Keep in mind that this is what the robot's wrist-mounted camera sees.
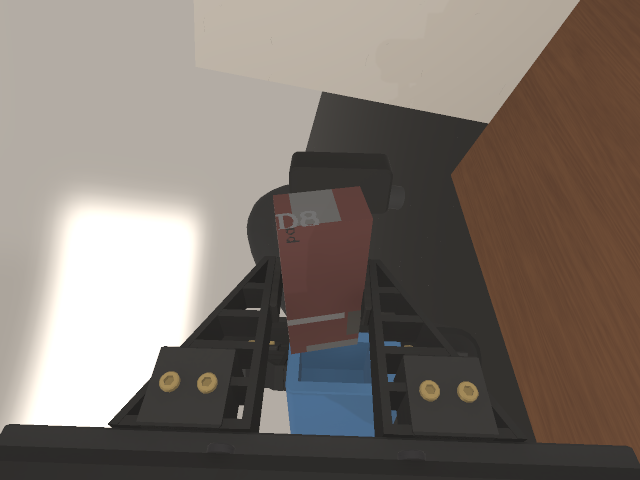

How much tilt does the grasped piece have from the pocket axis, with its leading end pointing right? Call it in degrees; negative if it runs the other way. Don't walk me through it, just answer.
1

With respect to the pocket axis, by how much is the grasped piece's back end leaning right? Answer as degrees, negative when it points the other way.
-1

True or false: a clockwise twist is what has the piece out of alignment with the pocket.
False

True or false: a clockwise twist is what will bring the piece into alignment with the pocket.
True

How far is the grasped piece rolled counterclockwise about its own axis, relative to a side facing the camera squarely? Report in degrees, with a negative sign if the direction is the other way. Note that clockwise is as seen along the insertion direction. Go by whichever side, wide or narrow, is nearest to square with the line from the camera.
10

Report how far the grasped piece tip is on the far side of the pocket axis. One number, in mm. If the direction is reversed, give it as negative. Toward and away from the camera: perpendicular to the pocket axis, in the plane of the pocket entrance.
3.3

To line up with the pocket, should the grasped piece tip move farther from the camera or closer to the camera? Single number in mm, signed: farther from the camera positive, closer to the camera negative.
-3.3

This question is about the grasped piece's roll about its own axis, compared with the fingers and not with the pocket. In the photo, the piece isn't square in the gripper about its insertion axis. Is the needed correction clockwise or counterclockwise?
Clockwise

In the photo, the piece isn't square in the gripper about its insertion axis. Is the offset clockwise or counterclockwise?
Counterclockwise

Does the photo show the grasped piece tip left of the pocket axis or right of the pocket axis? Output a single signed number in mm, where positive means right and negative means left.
-5.1

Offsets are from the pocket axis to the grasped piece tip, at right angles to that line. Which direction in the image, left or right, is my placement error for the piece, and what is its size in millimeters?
Left, 5.1 mm
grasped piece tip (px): (321, 332)
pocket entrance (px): (334, 361)
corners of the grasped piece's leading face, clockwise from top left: (287, 321), (349, 312), (357, 344), (291, 354)
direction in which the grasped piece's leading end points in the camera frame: [0.00, 0.72, 0.70]
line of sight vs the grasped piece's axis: 32 deg
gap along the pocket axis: 12.0 mm
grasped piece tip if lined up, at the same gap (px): (336, 342)
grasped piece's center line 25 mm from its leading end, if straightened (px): (323, 284)
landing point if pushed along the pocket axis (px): (320, 351)
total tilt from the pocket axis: 1 deg
